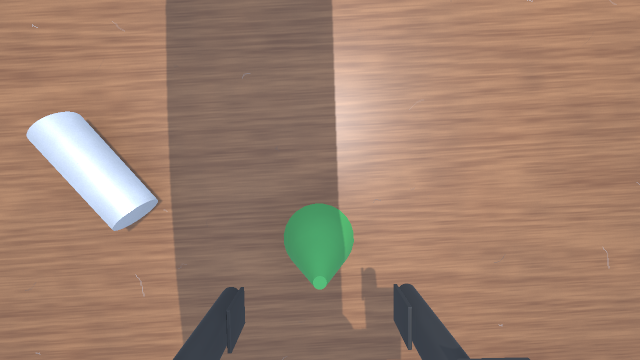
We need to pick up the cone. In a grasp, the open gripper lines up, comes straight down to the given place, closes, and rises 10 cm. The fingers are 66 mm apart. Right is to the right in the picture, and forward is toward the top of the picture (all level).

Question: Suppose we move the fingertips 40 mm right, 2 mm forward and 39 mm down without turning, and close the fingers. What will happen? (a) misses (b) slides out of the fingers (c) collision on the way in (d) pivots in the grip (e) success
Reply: c

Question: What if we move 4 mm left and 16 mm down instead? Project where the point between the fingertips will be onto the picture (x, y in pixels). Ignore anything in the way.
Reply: [311, 287]

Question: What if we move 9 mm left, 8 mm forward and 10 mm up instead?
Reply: [297, 297]
